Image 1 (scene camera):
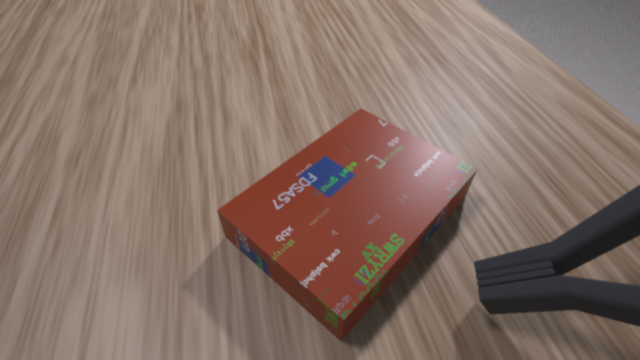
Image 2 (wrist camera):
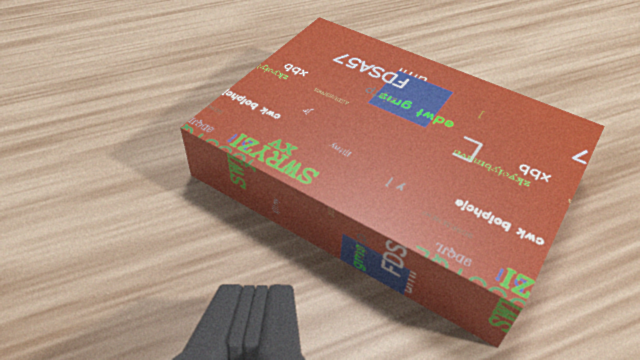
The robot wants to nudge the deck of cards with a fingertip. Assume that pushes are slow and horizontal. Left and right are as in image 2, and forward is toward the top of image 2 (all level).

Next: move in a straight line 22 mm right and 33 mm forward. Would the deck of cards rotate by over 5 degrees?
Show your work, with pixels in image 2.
The push goes from (256, 310) to (354, 190).
In image 2, it goes mostly up.
The center of mass is at (391, 151). Projected to the push's height, it's at (392, 147).
The push's line passes through the center of mass.
Pushing up, through the center of mass, slides it with almost no turn.
Answer: No.
